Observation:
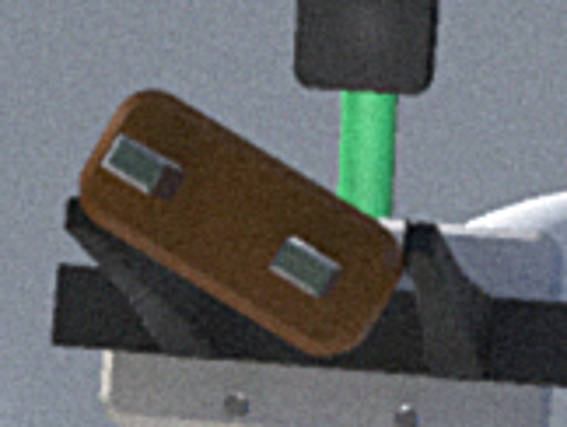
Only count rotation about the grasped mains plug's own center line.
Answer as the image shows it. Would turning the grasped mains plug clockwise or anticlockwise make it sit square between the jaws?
anticlockwise

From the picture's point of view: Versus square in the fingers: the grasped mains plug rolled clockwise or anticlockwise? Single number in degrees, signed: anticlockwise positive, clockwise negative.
-27

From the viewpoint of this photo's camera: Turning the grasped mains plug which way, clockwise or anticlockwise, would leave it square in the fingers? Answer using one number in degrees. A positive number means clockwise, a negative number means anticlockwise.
-27

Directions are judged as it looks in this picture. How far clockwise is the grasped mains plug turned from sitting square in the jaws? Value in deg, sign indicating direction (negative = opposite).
27
